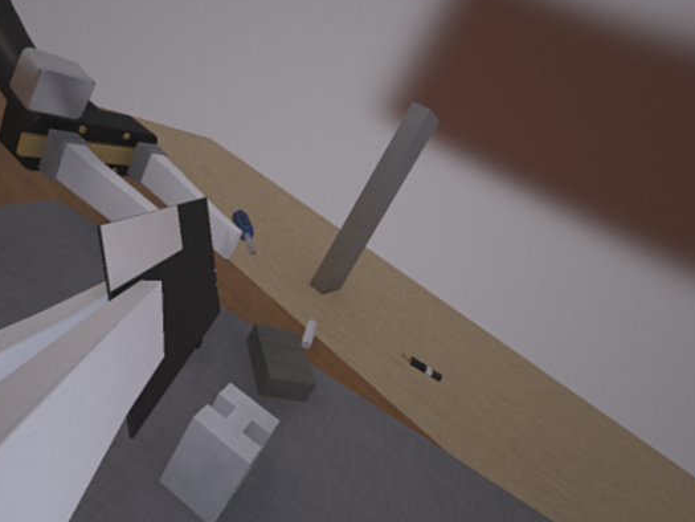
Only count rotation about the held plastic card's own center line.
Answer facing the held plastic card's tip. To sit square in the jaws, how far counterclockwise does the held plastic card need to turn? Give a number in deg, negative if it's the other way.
6
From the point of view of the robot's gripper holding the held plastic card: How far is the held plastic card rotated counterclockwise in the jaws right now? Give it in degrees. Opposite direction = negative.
6
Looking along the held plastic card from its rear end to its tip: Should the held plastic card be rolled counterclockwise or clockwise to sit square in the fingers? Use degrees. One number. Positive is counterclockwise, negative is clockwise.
-6
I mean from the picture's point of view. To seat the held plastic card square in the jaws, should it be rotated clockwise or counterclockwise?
Clockwise
